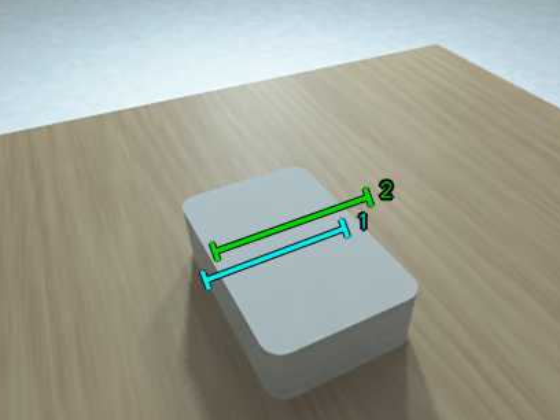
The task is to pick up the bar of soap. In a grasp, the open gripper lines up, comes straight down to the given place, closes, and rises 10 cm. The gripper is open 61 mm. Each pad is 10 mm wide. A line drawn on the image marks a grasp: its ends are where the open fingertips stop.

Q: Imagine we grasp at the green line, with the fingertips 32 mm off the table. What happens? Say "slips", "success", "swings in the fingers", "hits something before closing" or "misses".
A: misses
